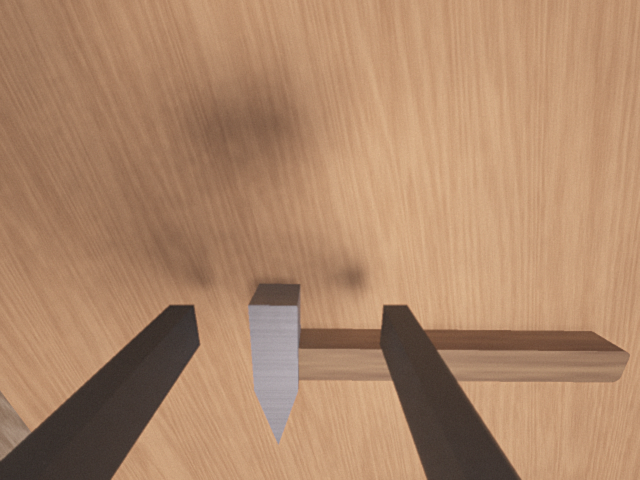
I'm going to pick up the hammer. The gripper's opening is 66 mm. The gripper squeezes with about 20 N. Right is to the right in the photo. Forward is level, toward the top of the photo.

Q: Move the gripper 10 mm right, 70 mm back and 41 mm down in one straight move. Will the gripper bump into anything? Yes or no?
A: Yes

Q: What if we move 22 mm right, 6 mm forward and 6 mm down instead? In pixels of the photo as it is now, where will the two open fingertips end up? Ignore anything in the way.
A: (261, 299) and (432, 299)

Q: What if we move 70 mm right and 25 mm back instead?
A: (386, 376) and (552, 375)

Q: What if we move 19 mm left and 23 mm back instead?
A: (158, 374) and (327, 374)

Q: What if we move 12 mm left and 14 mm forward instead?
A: (159, 286) and (348, 286)

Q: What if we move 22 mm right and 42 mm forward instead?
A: (252, 208) and (458, 208)

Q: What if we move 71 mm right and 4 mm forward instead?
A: (395, 310) and (575, 310)
